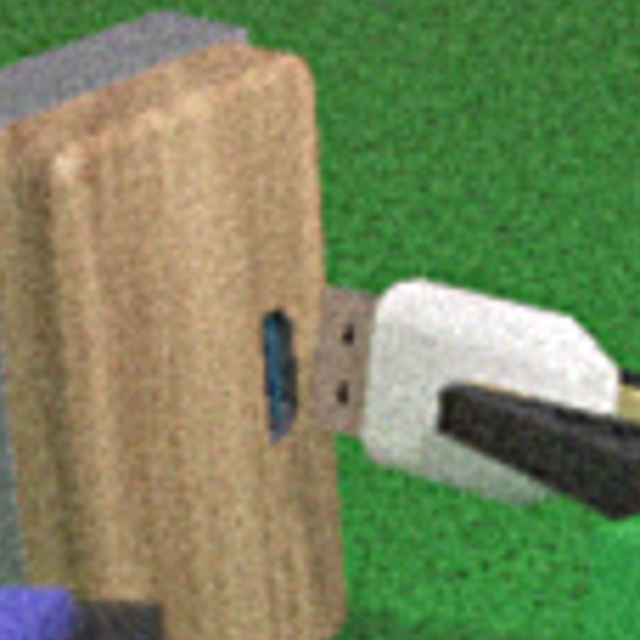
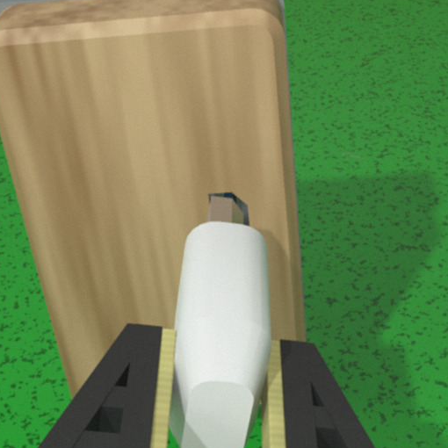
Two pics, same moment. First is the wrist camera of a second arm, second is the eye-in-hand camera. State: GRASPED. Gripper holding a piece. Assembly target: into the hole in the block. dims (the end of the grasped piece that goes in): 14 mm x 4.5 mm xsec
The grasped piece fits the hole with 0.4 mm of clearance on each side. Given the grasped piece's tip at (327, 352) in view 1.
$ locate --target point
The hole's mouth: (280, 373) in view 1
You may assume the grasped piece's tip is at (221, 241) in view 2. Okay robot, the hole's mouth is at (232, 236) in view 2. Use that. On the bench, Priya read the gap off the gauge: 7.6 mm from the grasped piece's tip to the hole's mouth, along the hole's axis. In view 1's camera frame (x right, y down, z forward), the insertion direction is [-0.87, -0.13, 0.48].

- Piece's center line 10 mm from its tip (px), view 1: (404, 373)
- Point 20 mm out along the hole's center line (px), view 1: (430, 417)
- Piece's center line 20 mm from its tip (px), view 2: (218, 339)
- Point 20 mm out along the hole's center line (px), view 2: (231, 326)
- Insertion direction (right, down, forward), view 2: [-0.02, -0.56, 0.83]
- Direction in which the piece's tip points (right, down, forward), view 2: [-0.02, -0.56, 0.83]
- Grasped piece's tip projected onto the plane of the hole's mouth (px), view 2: (222, 210)
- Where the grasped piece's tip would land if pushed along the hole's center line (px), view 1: (271, 336)
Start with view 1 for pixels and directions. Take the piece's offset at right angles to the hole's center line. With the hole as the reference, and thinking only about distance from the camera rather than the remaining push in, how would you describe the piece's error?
Closer to the camera than the target
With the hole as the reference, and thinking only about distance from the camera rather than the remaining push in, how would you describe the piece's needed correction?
Further from the camera
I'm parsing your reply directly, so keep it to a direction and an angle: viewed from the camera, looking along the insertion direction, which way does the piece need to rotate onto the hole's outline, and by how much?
counterclockwise 14°
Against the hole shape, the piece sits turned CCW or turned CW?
CW
